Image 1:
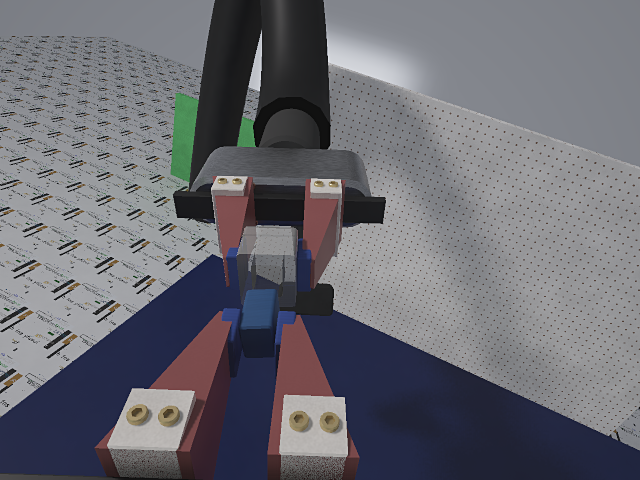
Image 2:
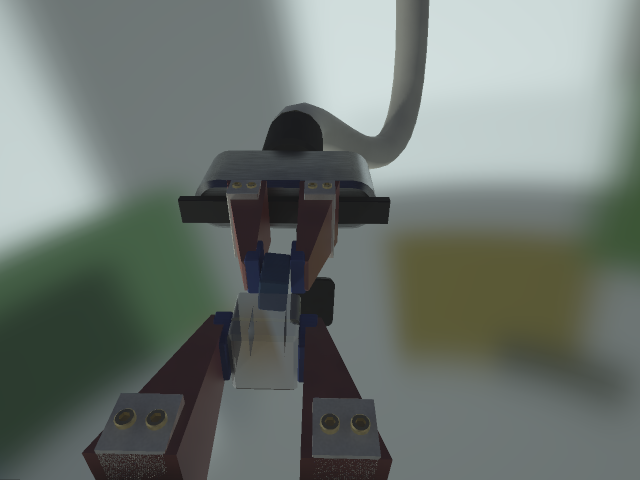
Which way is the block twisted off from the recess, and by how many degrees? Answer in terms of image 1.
Counterclockwise, 5°

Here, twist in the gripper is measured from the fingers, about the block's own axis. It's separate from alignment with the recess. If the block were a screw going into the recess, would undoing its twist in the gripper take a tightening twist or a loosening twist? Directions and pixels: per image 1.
It would take a tightening twist of 7 degrees.

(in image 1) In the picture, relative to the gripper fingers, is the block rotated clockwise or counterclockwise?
It's rotated counterclockwise.

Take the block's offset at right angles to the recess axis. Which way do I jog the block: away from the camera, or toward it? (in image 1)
toward
